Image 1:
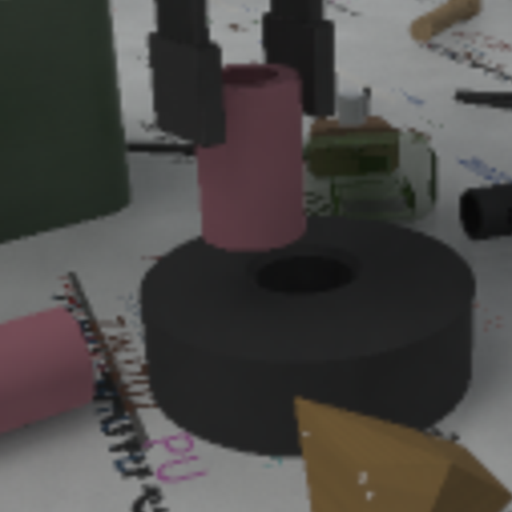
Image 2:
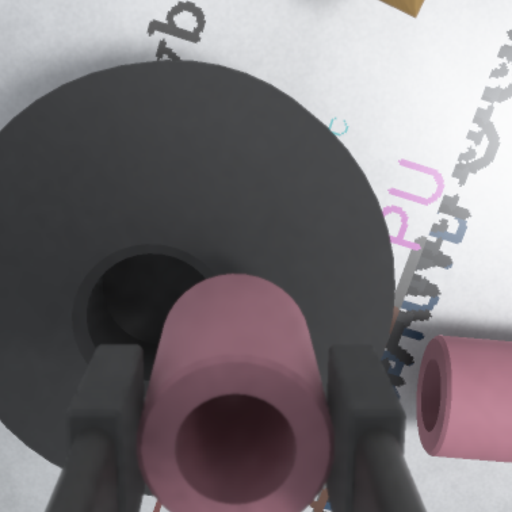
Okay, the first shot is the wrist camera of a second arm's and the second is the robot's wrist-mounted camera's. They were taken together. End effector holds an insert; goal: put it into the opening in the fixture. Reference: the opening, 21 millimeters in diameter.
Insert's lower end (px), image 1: [254, 229]
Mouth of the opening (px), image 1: [303, 267]
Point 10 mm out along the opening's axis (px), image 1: [302, 224]
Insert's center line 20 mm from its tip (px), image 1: [248, 134]
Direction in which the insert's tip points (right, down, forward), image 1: [0.03, 0.91, 0.40]
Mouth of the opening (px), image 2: [152, 322]
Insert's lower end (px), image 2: [235, 345]
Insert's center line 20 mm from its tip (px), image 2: [235, 404]
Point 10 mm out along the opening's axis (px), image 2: [145, 344]
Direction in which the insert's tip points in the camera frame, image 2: [0.00, -0.27, 0.96]
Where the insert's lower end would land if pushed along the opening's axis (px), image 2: [235, 317]
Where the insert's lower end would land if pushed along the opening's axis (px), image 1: [257, 287]

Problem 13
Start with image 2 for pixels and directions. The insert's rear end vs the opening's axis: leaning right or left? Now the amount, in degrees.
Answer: 0.0°

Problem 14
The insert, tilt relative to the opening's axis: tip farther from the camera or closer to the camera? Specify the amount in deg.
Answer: 0.1° closer

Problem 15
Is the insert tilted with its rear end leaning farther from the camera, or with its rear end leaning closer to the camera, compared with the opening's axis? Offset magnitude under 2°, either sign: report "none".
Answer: none

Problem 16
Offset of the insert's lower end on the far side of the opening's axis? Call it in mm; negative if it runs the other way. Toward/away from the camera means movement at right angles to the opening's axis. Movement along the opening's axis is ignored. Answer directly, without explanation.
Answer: -2.9

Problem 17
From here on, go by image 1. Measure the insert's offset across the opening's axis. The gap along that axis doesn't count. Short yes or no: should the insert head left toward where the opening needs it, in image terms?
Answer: No

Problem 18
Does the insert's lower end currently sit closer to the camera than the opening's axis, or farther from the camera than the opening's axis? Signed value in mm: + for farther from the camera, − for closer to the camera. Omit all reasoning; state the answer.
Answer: -8.3
